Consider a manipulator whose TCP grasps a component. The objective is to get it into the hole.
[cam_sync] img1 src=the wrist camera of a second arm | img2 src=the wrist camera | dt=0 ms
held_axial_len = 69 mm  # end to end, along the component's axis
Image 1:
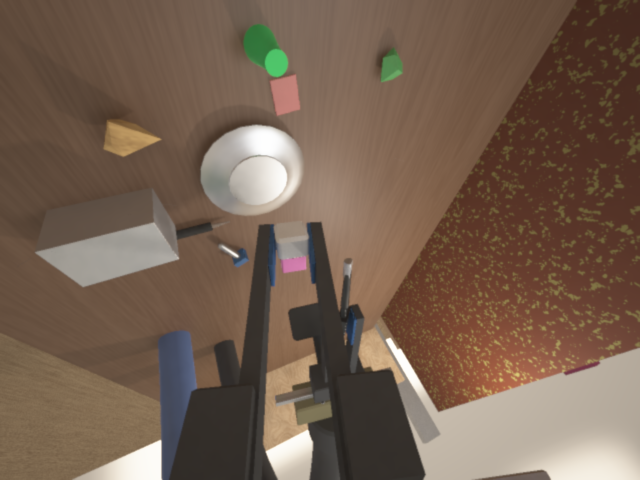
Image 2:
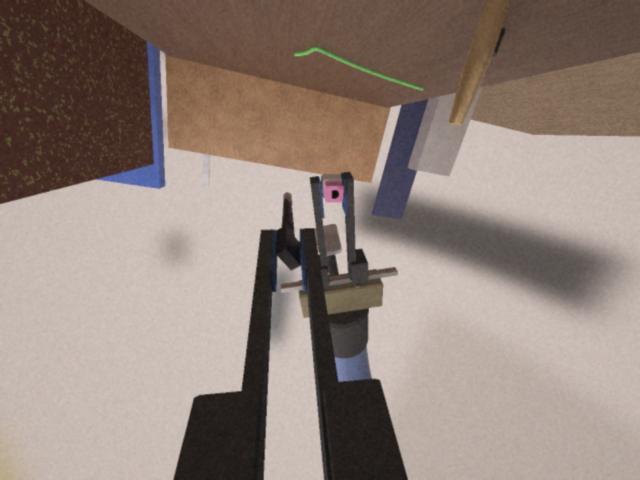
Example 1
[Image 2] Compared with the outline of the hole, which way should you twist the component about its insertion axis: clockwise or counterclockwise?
Twist it clockwise.
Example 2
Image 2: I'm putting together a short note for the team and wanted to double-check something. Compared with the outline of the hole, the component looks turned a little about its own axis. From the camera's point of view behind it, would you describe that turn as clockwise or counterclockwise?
Counterclockwise
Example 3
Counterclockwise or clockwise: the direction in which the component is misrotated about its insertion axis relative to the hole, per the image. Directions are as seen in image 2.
counterclockwise
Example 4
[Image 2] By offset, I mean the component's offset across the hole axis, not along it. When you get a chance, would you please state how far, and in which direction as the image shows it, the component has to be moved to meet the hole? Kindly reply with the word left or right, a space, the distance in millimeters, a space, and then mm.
right 34.5 mm
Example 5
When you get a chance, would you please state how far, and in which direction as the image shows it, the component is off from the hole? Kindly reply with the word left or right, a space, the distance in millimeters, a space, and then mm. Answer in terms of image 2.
left 34.5 mm
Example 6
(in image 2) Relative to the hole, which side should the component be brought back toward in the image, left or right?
Right
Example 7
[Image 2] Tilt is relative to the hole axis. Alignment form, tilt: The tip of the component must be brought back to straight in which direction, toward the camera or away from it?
The tip must be brought back 4.1° away from the camera.
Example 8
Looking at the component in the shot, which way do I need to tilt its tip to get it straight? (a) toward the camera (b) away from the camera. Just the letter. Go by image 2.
b
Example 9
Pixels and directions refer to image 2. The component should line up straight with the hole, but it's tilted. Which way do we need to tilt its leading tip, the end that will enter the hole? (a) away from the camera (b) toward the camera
a
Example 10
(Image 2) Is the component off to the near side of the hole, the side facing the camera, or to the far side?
near
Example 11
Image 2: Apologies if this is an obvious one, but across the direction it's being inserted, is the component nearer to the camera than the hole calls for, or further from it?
nearer
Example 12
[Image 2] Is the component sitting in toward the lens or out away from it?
in
